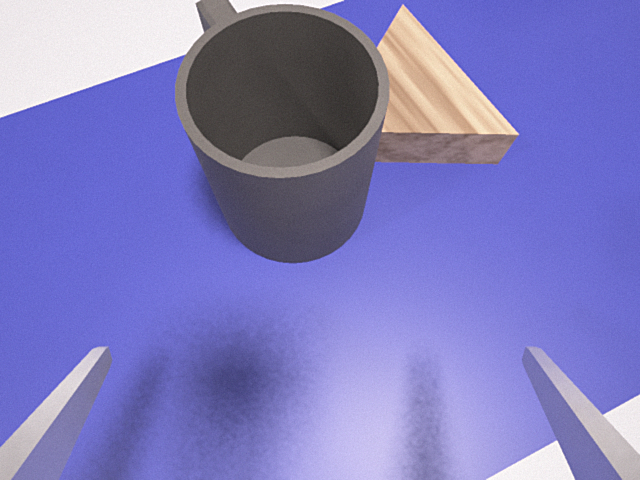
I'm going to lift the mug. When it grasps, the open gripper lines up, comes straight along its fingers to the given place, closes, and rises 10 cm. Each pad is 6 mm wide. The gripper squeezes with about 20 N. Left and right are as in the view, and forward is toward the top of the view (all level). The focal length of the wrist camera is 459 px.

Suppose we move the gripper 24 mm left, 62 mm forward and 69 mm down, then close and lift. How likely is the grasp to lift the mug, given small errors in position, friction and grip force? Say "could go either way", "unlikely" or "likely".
unlikely

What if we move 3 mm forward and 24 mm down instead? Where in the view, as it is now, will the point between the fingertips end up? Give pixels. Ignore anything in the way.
[317, 352]

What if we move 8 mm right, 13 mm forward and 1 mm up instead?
[348, 302]

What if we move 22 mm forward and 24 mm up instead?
[317, 242]

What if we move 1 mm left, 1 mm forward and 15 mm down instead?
[313, 357]

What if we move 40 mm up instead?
[317, 323]

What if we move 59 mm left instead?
[89, 353]

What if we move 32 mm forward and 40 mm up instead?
[317, 166]
